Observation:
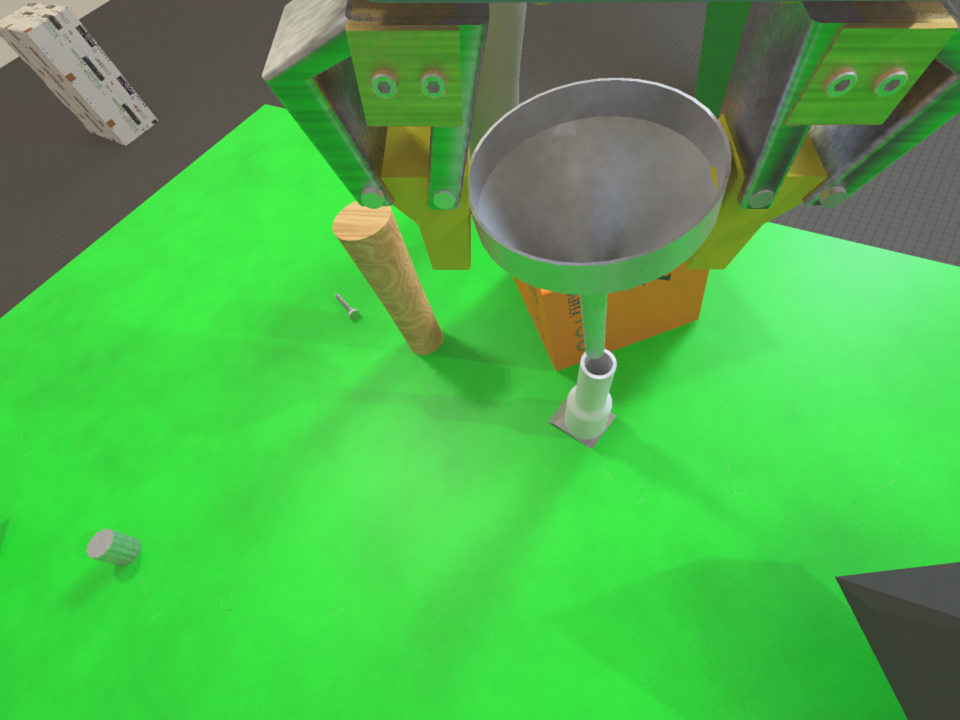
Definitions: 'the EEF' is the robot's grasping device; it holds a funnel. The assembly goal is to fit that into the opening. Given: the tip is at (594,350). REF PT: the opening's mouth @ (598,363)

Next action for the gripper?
Swing the funnel's rear end 6° right, pivoting on its tip. Shift the funnel 2 mm right and 2 mm to the near side. Then push it straight in.
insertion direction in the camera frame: [0.10, 0.46, 0.88]
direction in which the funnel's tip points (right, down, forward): [0.21, 0.45, 0.87]
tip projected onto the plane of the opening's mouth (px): (593,356)
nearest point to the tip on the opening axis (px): (599,356)
